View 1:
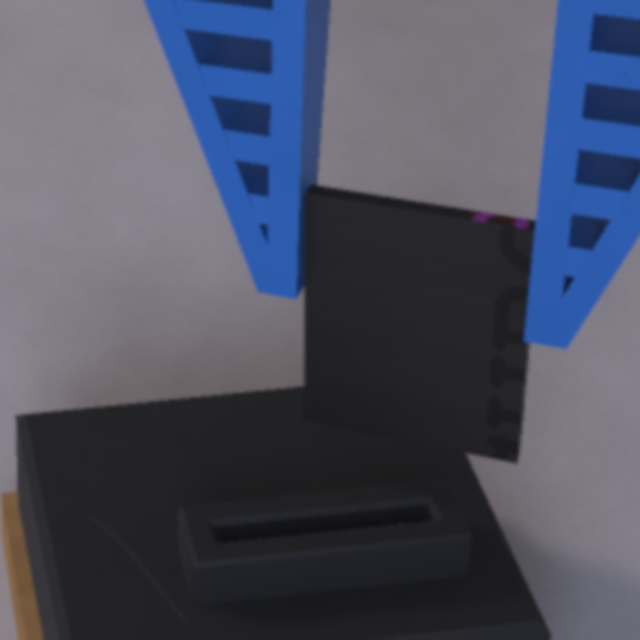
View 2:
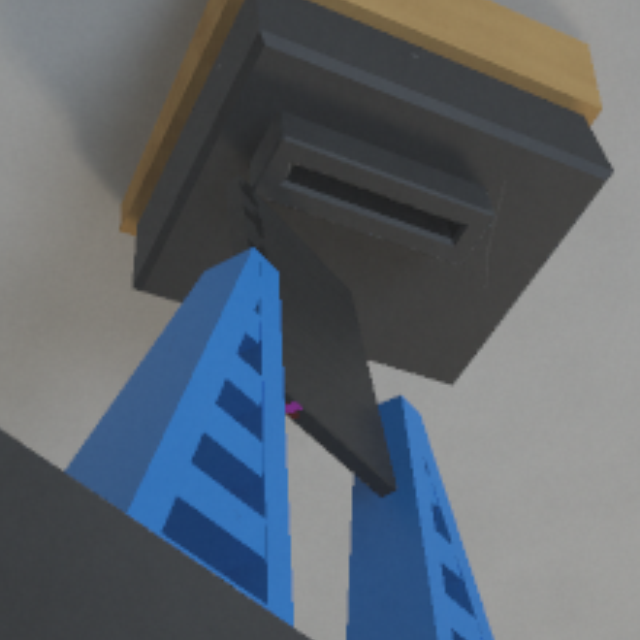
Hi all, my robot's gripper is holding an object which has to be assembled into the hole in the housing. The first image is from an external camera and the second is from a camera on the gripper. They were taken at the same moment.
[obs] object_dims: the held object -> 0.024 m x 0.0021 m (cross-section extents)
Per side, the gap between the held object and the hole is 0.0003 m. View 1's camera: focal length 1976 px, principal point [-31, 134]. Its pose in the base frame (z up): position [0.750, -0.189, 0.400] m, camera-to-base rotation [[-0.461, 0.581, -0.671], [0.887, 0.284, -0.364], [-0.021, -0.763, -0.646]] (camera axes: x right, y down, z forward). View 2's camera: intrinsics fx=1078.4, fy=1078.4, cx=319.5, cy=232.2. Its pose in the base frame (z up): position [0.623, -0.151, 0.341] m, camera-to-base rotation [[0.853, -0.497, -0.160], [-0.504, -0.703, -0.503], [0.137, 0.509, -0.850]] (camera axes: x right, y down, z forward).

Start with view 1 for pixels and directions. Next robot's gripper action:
Swing the object's tail end 3° to the right, pivoting on its leading end. Turn it 29° anticlockwise, as seen from its tail end. Move the object 8.4 mm to the left and 7.8 mm nearer to the camera. Then guide it straight in.
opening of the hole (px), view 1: [324, 519]
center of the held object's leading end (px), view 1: [410, 436]
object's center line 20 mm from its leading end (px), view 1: [416, 297]
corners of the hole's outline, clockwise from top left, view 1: [214, 522], [427, 500], [434, 516], [219, 539]
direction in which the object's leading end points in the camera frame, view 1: [0.09, 0.83, 0.55]
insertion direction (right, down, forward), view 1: [0.03, 0.83, 0.55]
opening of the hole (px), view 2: [376, 205]
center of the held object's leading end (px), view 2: [290, 239]
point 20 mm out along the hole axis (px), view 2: [398, 307]
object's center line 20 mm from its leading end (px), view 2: [311, 354]
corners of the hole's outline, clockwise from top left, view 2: [294, 166], [462, 227], [452, 242], [285, 183]
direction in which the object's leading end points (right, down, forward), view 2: [-0.13, -0.62, 0.77]
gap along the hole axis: 7.0 mm
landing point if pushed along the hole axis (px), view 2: [287, 206]
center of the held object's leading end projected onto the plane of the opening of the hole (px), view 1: [404, 482]

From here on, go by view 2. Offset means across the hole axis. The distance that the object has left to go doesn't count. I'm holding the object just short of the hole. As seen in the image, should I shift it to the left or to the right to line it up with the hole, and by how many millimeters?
To the right, 11.3 mm

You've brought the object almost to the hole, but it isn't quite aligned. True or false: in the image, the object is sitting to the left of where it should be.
True

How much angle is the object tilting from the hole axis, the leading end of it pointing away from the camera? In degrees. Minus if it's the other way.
-2

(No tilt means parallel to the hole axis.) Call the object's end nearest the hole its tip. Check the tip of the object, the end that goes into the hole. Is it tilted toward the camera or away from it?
Toward the camera
